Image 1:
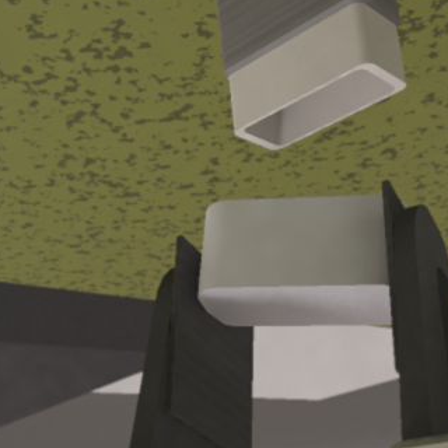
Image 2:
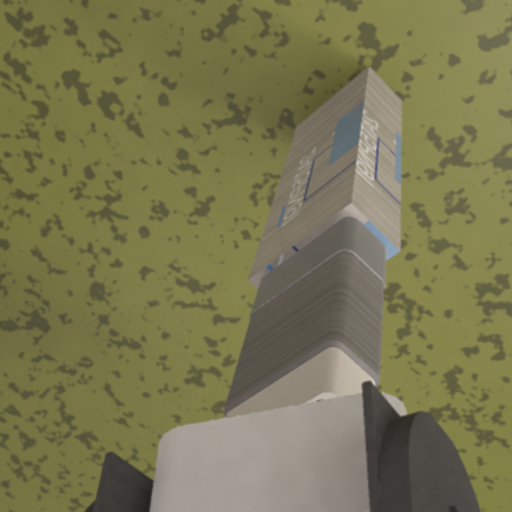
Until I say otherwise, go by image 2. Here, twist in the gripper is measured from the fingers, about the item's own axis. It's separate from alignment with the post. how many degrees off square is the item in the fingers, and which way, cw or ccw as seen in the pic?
15° cw
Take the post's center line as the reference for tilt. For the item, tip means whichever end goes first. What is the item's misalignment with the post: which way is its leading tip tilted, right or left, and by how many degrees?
Left, 10 degrees
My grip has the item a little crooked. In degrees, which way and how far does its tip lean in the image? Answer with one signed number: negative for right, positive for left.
10°
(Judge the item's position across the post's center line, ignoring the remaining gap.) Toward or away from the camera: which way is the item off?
Toward the camera
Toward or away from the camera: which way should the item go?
Away from the camera
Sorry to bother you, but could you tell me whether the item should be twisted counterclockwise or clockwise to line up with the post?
Counterclockwise
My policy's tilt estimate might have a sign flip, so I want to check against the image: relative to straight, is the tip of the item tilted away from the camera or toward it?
The tip is tilted toward the camera.
